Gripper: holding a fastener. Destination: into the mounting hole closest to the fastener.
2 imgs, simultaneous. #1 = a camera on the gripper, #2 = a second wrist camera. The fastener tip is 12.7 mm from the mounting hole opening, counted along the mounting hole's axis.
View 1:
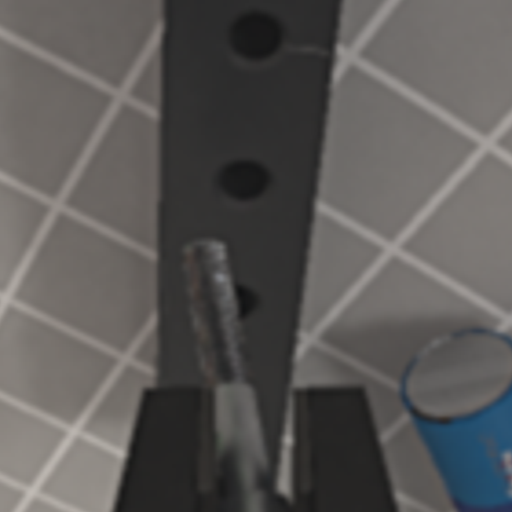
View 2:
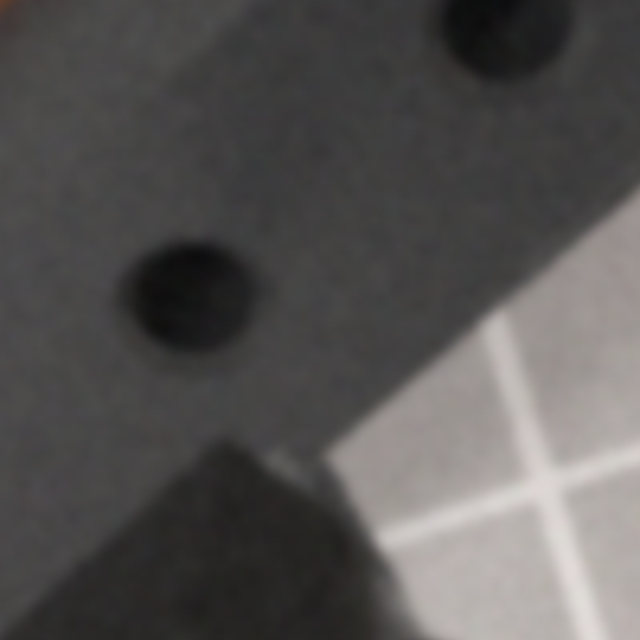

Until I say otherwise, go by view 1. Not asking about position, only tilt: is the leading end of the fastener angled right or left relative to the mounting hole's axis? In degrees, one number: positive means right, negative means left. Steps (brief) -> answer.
Leading end at (204,251)
30 mm back along its center line: (248,490)
If it were straight, that would be at (195,448)
The difference has a component of 53.7 px right
At about 10.25 px/mm, that's 53.7 / 10.25 = 5.2 mm
Its tail end leans asin(5.2 / 30) = 10° that way, so its leading end points left
=> -10

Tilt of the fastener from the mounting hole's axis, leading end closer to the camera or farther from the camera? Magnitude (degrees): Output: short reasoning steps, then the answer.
Leading end at (204,251)
30 mm back along its center line: (248,490)
If it were straight, that would be at (195,448)
The difference has a component of 53.0 px farther from the camera
At about 6.61 px/mm, that's 53.0 / 6.61 = 8.0 mm
Its tail end leans asin(8.0 / 30) = 15° that way, so its leading end points closer to the camera
=> closer, 15°

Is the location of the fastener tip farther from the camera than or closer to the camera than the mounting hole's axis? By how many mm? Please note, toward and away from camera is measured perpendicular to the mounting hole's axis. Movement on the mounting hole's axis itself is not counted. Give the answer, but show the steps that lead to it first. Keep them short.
View 1: leading end at (204,251), mounting hole at (243,184)
View 2: leading end at (291,500), mounting hole at (194,308)
Let g be the gap along the axis, d the offset away from view 1's camera, and s the offset to the right in view 1
s ≈ -4.5 mm
In view 1 it looks 7.7 mm out along the axis: 0.56 g + 0.83 d + 0.03 s = 7.7
In view 2 it looks 8.8 mm out along the axis: 0.5 g - 0.59 d - 0.64 s = 8.8
Solving: g = 12.8 mm, d = 0.8 mm
=> farther, 0.8 mm
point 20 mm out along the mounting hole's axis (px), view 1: (243,288)
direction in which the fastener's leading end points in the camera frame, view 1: [-0.17, -0.89, 0.43]
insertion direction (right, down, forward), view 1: [-0.01, -0.74, 0.67]
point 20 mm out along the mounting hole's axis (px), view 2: (215,548)
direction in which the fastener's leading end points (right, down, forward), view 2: [-0.14, -0.33, 0.93]
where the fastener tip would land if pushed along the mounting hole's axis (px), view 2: (273,353)
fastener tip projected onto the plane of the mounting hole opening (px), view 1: (207,189)

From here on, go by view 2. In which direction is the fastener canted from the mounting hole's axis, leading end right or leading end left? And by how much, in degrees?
Unclear from this view: probably between 21° left and 8° right. I'd look again from closer, or from another side.

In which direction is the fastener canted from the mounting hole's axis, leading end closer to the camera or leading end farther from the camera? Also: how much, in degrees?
Can't tell exactly from this view: somewhere between 13° farther and 42° farther. A closer look or another angle would help.
